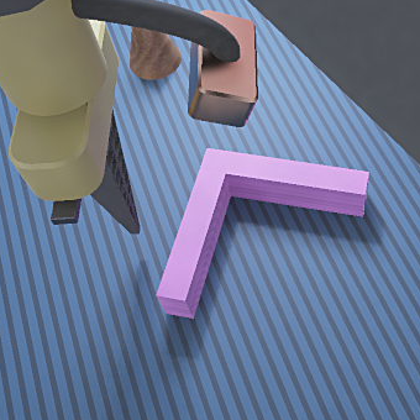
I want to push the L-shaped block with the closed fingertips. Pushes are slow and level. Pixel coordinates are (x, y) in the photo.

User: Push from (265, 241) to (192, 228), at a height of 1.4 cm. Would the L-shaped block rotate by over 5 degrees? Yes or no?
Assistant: Yes
